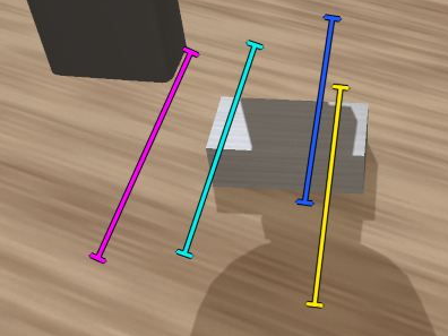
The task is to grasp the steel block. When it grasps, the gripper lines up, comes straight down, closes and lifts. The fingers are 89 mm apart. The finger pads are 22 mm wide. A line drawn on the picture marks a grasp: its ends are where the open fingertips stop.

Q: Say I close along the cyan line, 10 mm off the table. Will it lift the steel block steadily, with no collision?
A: Yes
